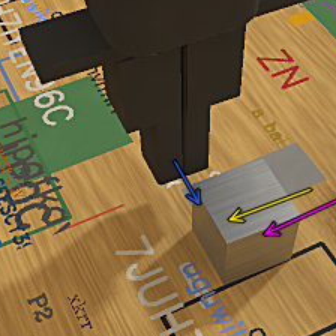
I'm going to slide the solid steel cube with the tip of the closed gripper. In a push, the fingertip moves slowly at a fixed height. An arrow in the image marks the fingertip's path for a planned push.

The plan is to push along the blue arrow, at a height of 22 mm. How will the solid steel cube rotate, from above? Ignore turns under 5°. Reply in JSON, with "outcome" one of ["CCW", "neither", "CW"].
{"outcome": "CCW"}
